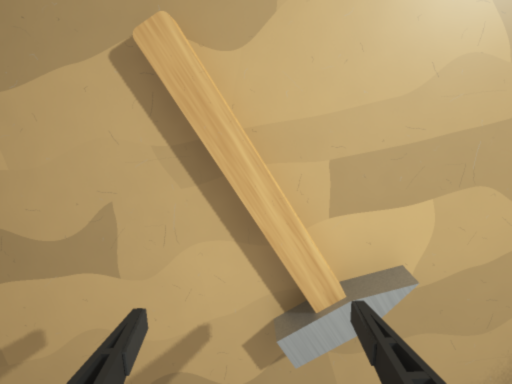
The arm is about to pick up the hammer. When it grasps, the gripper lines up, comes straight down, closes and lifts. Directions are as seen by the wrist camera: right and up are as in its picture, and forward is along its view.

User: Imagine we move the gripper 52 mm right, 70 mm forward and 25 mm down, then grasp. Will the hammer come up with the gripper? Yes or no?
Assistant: Yes

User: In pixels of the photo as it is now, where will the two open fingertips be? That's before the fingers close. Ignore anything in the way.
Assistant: [275, 318] and [408, 313]

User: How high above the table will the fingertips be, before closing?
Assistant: 9 mm

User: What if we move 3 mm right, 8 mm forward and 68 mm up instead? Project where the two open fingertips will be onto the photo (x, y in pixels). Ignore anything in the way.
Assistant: [162, 141] and [354, 137]

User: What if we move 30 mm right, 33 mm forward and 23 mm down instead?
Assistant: [233, 343] and [396, 337]
